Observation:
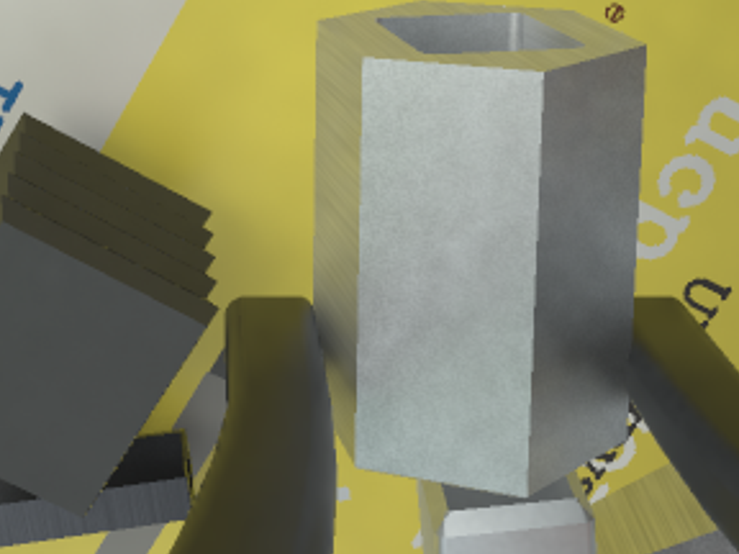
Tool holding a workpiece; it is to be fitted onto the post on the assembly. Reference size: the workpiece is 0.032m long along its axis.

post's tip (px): (498, 466)
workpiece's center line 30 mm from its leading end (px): (474, 61)
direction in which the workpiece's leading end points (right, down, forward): [0.00, 0.99, 0.16]
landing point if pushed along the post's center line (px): (467, 463)

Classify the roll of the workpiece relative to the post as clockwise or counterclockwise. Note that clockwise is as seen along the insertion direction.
counterclockwise

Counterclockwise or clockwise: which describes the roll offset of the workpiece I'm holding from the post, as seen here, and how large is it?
Counterclockwise, 11°.

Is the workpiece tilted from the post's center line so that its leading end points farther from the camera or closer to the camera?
closer

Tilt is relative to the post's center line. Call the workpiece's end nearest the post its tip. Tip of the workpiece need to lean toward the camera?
No

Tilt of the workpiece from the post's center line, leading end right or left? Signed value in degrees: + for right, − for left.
-6

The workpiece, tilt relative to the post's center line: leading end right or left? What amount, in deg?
left, 6°
